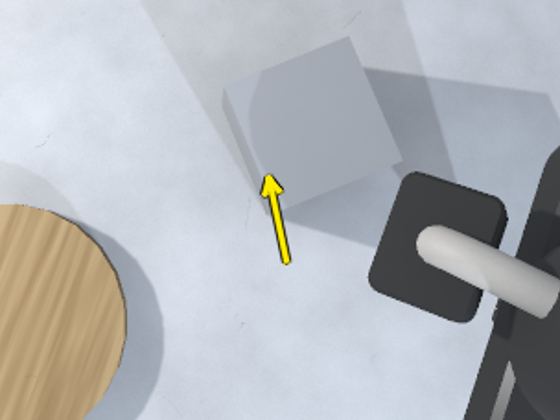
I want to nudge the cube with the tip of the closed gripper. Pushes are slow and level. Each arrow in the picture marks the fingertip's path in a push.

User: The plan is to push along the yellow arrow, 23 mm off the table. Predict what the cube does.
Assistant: It slides, and turns clockwise by about 30° (seen from above).
